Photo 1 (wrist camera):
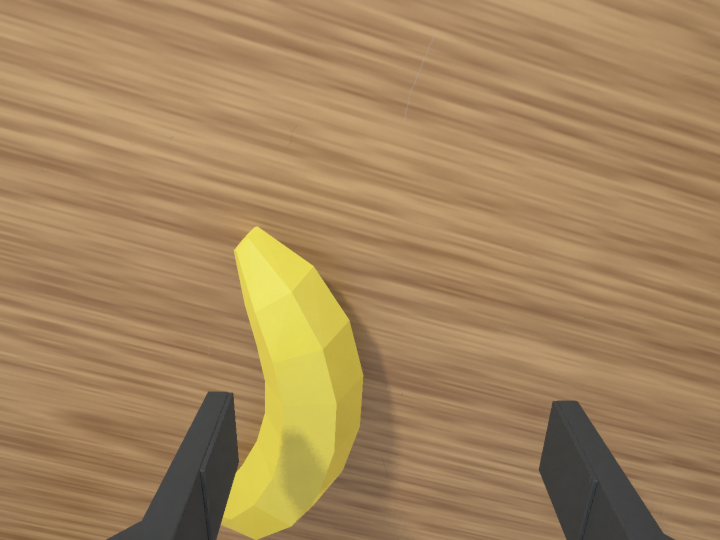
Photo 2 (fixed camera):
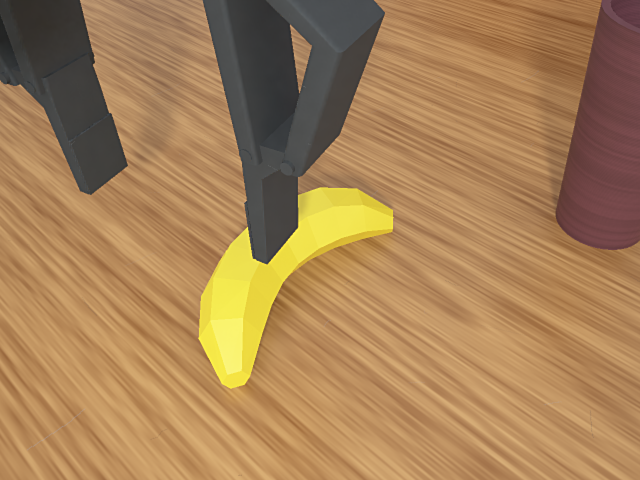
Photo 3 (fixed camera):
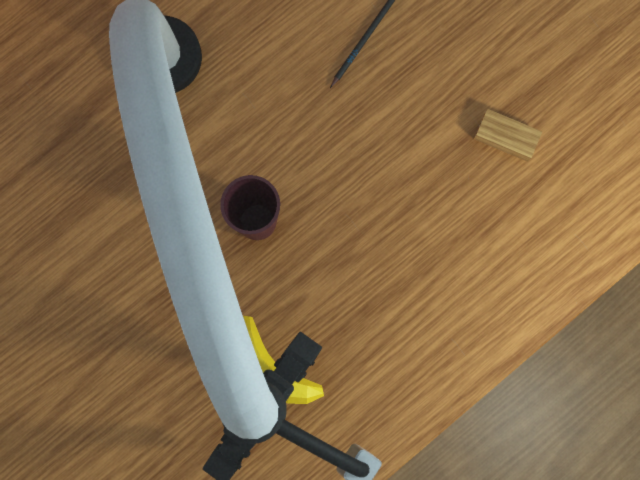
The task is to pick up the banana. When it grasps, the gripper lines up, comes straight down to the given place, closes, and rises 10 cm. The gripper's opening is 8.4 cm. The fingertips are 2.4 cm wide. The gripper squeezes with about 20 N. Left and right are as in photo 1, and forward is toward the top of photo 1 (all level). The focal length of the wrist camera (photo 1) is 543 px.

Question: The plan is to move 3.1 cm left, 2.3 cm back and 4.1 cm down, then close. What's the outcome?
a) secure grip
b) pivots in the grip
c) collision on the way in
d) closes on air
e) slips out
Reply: a
